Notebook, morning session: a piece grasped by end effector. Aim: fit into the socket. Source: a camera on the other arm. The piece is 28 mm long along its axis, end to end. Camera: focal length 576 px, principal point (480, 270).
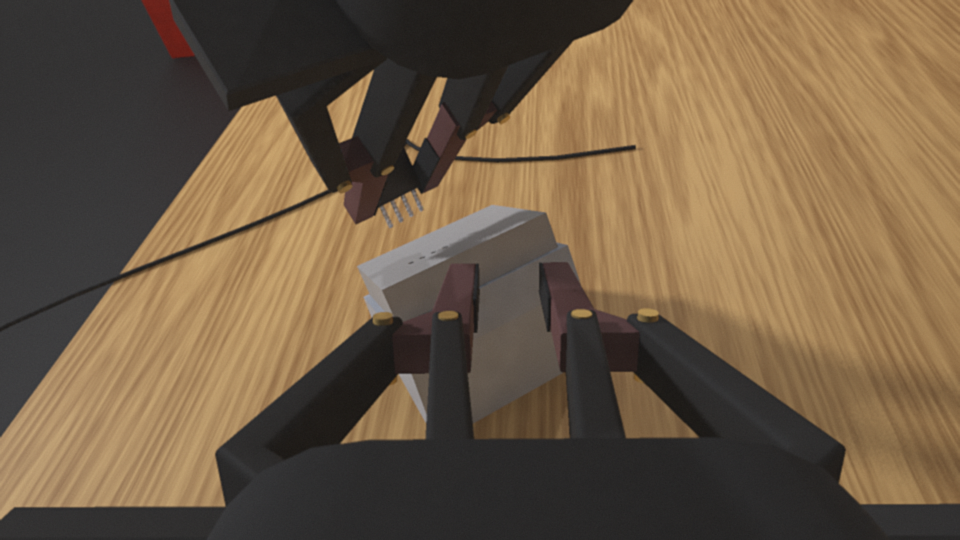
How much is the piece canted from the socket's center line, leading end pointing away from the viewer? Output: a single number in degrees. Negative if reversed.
1
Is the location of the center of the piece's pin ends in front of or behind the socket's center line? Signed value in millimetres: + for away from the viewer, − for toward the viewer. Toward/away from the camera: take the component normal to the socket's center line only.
6.4
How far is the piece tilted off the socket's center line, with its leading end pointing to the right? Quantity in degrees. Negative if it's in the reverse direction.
2
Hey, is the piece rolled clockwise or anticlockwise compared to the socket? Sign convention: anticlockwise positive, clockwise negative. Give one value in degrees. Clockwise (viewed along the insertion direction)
11
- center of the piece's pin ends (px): (407, 218)
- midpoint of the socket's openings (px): (428, 254)
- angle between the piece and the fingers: 65°
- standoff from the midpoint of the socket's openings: 15.7 mm
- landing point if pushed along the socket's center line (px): (421, 253)
